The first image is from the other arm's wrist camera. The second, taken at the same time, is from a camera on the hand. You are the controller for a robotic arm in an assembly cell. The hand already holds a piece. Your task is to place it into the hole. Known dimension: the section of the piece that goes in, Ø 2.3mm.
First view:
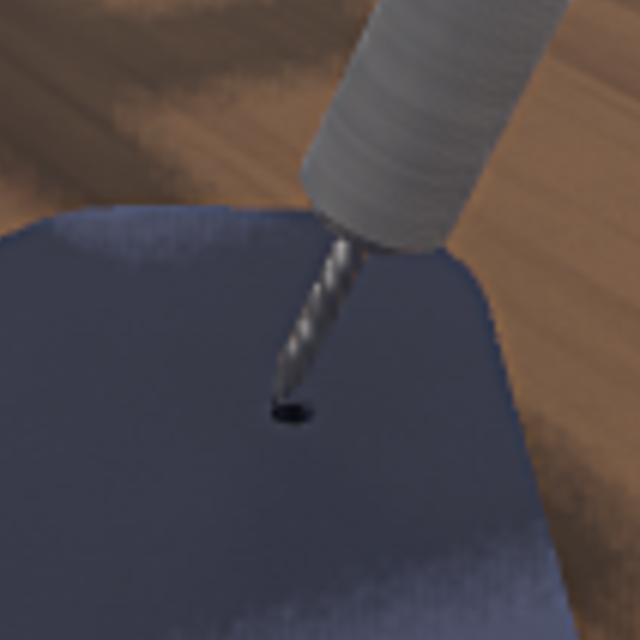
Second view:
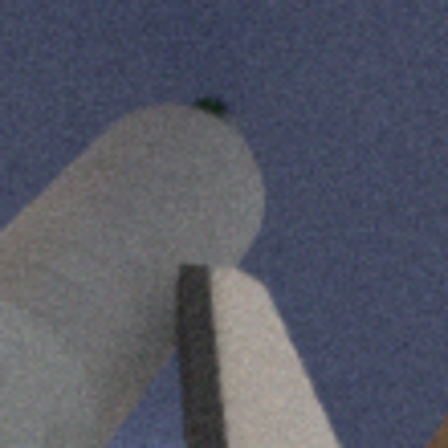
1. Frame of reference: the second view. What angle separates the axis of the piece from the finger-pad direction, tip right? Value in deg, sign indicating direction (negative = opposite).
+16

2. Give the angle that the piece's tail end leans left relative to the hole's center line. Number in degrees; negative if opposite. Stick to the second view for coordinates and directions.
+14

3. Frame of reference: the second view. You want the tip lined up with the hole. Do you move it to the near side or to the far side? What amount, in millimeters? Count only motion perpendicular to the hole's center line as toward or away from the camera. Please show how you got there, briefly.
The second view: tip at (238, 118), hole at (208, 119)
The first view: tip at (274, 405), hole at (292, 410)
Let g be the gap along the axis, d the offset away from the second view's camera, and s the offset to the right in the second view
s ≈ 2.0 mm
In the second view it looks 0.2 mm out along the axis: 0.44 g + 0.9 d - 0.01 s = 0.2
In the first view it looks 0.2 mm out along the axis: 0.82 g + 0.44 d - 0.35 s = 0.2
Solving: g = 1.3 mm, d = -0.4 mm
Final answer: far side, 0.4 mm

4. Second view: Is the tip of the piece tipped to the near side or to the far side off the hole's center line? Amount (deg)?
far side, 13°
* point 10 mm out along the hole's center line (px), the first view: (299, 289)
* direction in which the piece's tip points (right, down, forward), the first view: [-0.35, 0.82, 0.46]
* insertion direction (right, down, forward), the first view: [-0.02, 0.89, 0.45]
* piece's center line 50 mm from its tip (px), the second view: (16, 373)
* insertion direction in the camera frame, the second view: [0.05, -0.41, 0.91]
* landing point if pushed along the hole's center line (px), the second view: (237, 110)
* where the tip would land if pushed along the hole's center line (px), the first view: (273, 421)
